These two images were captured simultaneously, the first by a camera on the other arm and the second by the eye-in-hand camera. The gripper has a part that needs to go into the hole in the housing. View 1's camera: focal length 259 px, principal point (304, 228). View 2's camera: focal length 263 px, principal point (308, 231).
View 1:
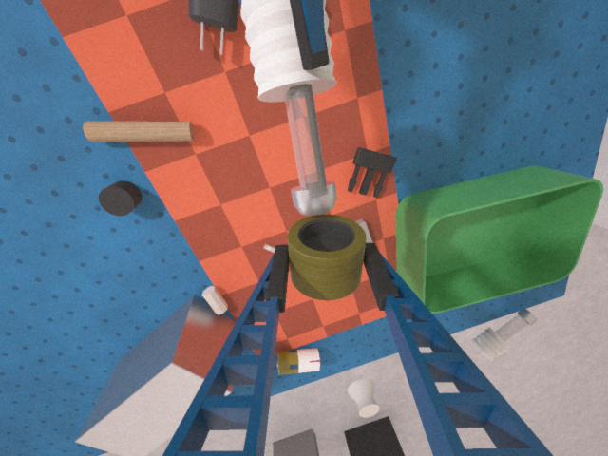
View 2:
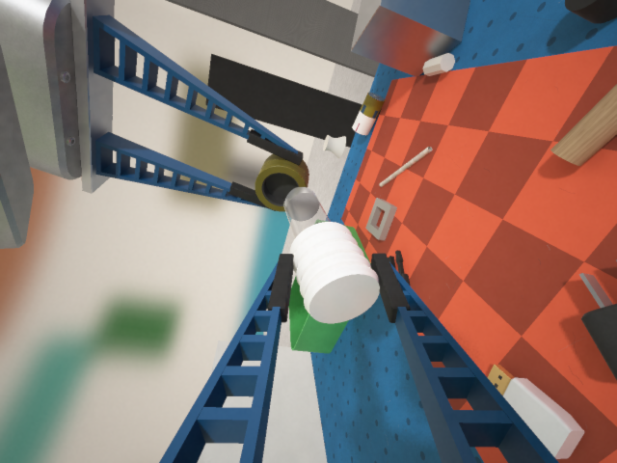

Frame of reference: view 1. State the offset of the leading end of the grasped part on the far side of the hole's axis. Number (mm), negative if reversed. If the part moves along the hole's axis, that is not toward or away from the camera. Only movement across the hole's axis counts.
11.9
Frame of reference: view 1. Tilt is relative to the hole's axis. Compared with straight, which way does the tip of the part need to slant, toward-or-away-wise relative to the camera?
Away from the camera
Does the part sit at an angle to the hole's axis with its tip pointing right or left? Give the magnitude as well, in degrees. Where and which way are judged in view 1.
9° right
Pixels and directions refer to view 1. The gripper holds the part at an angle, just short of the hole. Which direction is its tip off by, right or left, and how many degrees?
Right, 9 degrees
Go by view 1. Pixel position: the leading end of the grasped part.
(316, 210)
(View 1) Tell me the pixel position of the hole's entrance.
(326, 233)
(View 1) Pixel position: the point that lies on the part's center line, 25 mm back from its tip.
(307, 155)
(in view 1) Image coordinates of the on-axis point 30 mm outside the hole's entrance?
(327, 168)
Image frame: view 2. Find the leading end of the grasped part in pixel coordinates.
(299, 197)
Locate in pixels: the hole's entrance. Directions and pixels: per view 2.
(280, 190)
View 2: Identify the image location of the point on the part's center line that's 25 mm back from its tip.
(308, 219)
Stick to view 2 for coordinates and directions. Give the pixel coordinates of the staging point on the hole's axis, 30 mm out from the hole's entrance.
(272, 216)
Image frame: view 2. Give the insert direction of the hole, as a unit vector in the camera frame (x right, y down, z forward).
[0.07, -0.62, 0.78]
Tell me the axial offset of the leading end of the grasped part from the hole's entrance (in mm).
5.0
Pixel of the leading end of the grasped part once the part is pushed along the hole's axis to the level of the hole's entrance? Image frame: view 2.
(299, 193)
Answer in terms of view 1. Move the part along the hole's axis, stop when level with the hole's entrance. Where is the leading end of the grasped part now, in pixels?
(316, 219)
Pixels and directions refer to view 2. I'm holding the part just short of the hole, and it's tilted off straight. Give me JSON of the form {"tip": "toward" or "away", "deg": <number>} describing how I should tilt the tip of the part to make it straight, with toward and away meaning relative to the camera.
{"tip": "toward", "deg": 5}
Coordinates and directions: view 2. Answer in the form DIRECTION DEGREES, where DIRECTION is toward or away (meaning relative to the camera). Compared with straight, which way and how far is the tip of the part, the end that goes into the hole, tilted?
away 5
